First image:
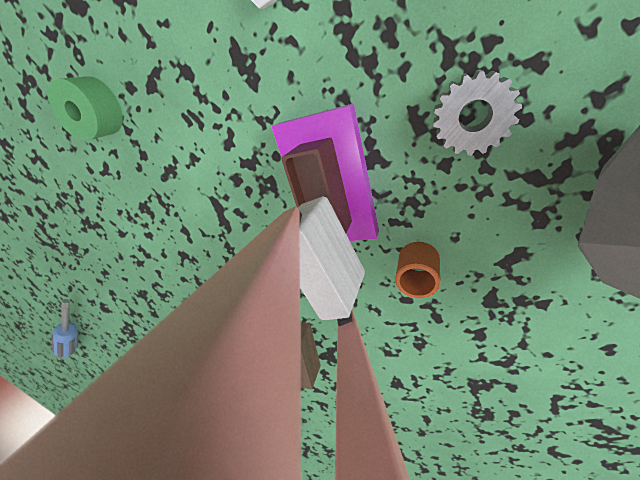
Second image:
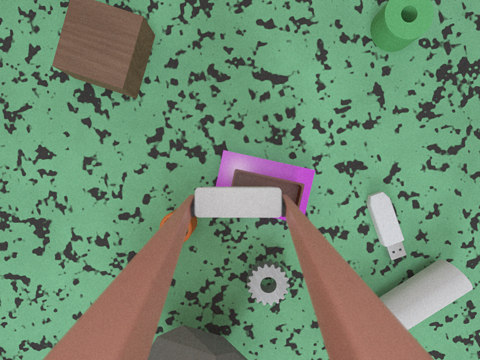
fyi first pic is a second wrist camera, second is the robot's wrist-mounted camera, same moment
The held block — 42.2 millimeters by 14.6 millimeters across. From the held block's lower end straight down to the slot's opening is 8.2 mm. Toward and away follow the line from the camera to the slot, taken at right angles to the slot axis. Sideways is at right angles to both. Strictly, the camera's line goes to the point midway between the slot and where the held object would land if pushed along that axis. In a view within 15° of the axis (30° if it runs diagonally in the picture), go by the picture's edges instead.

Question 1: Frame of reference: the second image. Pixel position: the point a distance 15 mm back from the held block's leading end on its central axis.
[238, 200]

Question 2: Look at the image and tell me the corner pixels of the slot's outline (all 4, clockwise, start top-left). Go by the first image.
[284, 159], [316, 152], [339, 240], [310, 243]

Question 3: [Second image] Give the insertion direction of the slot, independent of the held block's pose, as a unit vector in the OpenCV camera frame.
[0.00, -0.05, 1.00]

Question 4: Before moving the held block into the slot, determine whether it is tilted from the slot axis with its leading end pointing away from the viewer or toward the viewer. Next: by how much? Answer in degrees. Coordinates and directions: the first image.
3° toward

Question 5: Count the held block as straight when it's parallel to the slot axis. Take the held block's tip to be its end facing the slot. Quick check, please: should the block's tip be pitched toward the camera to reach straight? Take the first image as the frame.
No

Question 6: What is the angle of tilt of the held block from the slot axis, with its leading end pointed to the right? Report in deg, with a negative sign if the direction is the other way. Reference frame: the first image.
1

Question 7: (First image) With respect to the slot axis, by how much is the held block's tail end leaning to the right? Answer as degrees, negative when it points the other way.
-1

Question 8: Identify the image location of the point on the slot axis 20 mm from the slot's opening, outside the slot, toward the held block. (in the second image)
[271, 193]

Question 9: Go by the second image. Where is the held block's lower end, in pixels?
[239, 198]

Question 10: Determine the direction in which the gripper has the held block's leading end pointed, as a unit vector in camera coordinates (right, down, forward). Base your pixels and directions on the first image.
[0.34, -0.54, 0.77]

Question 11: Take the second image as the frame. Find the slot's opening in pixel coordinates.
[266, 189]

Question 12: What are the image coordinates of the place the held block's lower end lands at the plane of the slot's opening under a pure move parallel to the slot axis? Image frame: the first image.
[338, 231]

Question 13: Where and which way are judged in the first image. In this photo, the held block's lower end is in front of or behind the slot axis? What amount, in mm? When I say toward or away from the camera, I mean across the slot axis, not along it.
6.2 mm behind

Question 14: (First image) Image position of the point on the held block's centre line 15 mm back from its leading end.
[322, 259]

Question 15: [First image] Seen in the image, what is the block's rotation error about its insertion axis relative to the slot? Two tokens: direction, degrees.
anticlockwise 12

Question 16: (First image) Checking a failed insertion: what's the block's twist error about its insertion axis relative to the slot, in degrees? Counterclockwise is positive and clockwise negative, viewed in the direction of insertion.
12°

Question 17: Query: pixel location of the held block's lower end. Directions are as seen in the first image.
[333, 240]

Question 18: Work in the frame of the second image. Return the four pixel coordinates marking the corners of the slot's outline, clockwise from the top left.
[236, 171], [302, 185], [297, 208], [231, 194]

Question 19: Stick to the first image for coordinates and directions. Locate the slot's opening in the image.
[313, 201]

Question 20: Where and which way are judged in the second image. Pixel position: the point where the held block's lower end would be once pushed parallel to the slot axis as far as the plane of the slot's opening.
[239, 197]

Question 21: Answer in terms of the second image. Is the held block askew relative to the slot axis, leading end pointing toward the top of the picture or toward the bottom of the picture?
down
